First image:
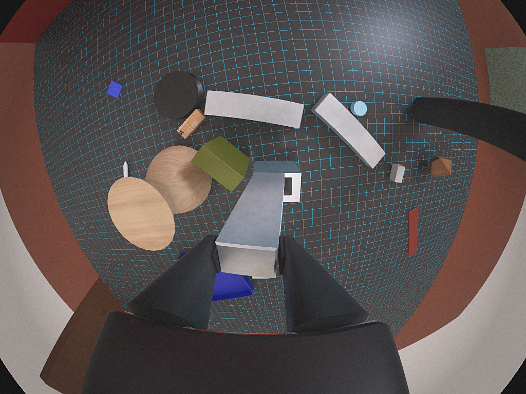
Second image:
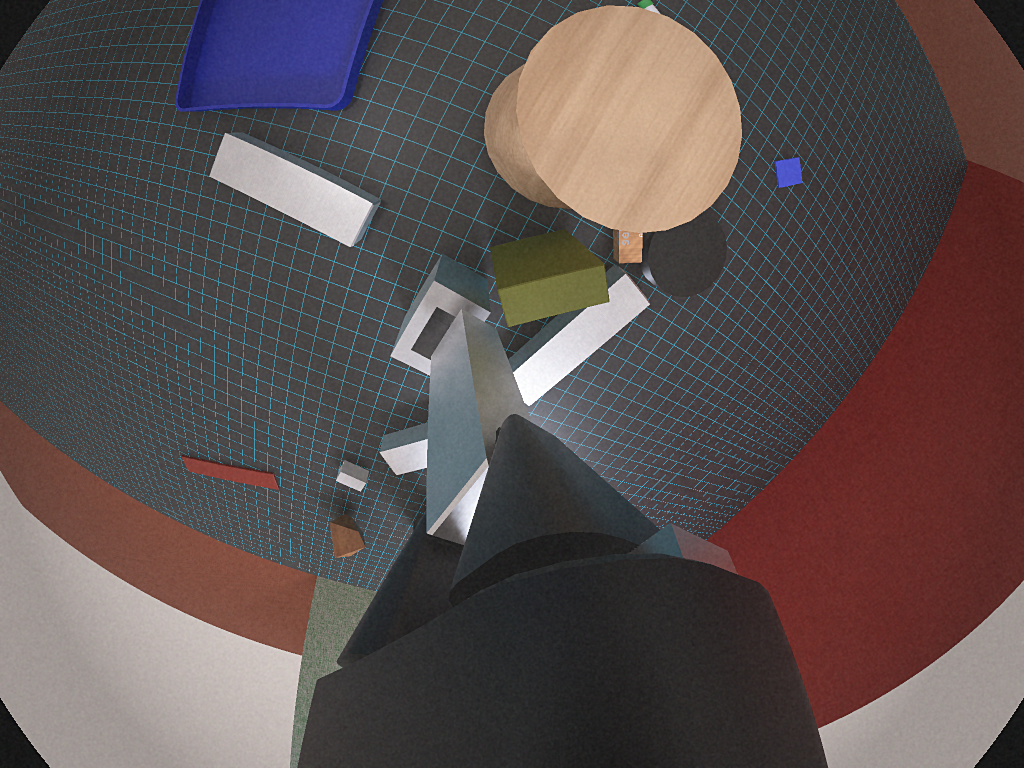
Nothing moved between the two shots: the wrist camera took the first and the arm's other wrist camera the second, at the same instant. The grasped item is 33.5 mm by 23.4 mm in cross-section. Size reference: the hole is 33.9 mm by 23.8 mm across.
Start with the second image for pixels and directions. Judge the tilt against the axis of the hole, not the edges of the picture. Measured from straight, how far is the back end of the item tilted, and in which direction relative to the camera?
7°, toward the camera

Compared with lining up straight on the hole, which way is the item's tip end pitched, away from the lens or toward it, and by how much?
Away from the lens, 7°

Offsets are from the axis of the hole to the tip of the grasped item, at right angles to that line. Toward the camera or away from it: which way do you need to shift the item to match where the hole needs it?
Away

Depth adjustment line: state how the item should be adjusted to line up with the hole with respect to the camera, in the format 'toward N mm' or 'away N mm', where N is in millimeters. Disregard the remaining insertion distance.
away 5.5 mm

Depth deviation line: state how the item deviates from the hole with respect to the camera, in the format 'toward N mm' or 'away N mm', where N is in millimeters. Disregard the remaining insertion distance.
toward 5.5 mm

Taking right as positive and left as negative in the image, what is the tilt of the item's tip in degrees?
-3°

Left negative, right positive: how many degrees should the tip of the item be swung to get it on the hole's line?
3°

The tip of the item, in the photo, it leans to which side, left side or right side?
left

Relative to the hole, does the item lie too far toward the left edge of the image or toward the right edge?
It lies too far toward the right edge.
